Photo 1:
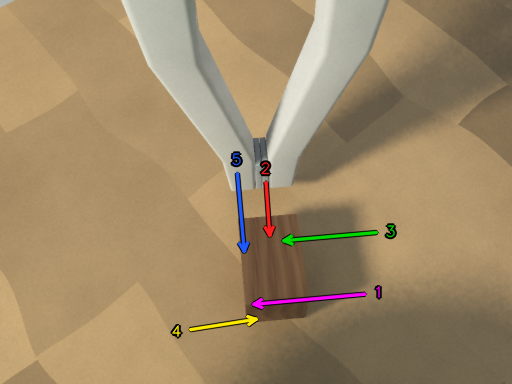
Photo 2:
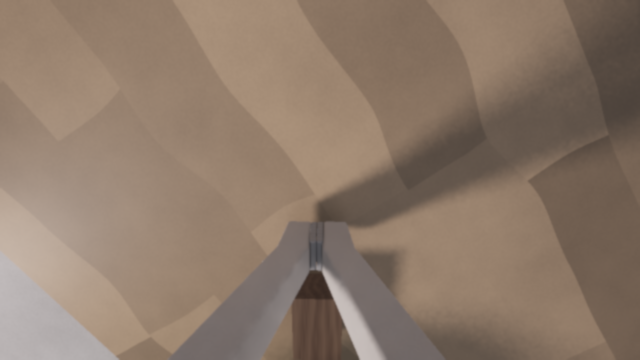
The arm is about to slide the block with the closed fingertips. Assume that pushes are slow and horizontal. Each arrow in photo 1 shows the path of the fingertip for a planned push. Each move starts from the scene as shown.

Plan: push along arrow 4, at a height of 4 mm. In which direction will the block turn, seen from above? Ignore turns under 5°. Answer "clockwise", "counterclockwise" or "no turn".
counterclockwise

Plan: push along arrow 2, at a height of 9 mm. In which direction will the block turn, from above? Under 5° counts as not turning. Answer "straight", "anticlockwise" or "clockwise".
straight
